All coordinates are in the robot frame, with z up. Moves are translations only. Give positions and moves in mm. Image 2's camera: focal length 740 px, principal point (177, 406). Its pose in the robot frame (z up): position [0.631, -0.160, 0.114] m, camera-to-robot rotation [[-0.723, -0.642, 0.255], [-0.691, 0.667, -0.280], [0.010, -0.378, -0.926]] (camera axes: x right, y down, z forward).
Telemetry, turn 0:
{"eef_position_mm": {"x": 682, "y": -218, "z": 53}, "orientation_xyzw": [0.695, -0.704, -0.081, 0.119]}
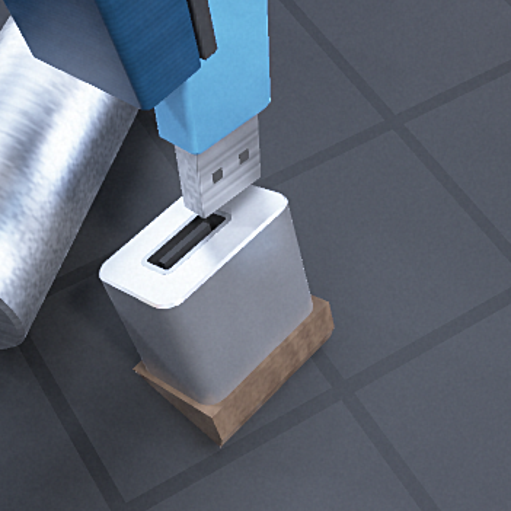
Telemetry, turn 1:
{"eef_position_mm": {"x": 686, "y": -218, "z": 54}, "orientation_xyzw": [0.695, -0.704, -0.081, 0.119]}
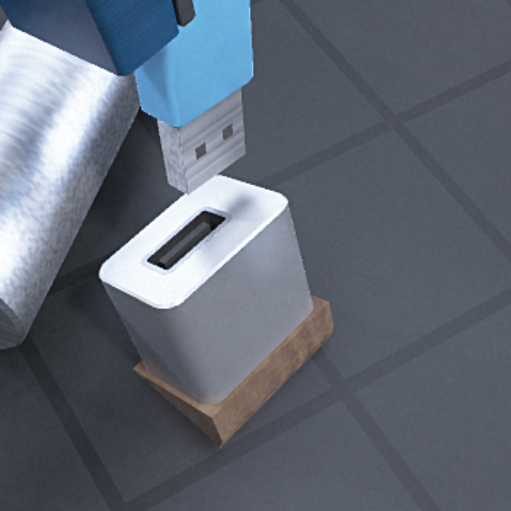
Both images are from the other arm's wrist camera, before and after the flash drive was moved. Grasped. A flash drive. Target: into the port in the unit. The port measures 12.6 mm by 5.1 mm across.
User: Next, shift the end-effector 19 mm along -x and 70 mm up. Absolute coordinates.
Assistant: {"x": 667, "y": -218, "z": 124}
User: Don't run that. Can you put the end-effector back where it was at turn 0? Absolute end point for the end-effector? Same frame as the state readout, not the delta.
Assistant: {"x": 682, "y": -218, "z": 53}
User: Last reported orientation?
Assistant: [0.695, -0.704, -0.081, 0.119]
